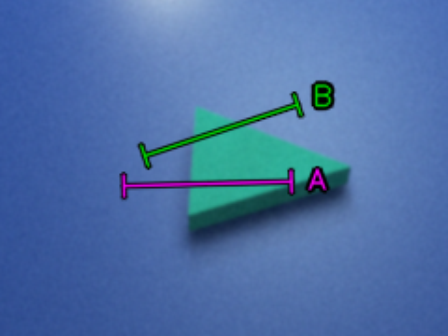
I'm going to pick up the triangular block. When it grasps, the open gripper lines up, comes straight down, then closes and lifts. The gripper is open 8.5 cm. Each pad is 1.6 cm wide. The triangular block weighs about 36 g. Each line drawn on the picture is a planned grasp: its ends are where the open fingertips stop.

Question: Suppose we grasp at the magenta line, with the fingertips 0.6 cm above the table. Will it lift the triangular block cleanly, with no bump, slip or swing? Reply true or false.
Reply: false
